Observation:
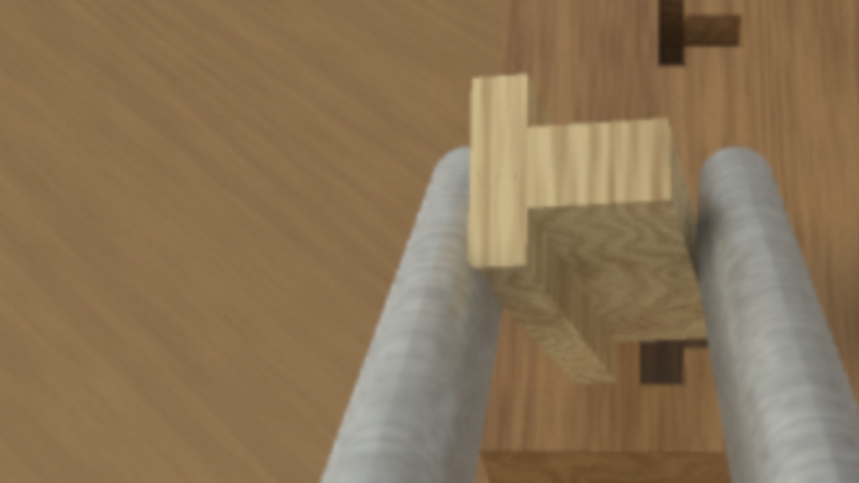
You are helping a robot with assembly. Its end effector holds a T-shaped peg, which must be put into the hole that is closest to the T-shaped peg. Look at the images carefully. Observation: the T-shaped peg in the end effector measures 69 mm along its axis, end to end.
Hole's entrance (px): (708, 319)
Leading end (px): (643, 311)
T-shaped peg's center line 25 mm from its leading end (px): (622, 270)
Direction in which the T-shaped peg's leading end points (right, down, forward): [0.14, 0.34, 0.93]
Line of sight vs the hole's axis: 21.6°
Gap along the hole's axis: 14.3 mm
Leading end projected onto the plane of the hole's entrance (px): (642, 344)
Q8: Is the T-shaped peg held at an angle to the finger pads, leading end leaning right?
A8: Yes
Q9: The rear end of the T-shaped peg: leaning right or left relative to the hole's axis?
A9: Left
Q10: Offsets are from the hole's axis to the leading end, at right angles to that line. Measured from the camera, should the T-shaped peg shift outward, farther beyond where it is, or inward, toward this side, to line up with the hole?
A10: Outward
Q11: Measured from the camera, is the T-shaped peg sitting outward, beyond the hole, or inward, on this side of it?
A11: Inward
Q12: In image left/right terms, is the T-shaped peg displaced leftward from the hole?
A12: Yes
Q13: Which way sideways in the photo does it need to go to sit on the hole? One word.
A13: right
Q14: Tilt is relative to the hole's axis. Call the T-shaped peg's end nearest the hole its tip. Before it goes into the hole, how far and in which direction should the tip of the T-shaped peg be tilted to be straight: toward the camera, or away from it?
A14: 9.4° toward the camera
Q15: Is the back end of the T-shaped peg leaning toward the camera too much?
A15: Yes
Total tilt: 11.3°
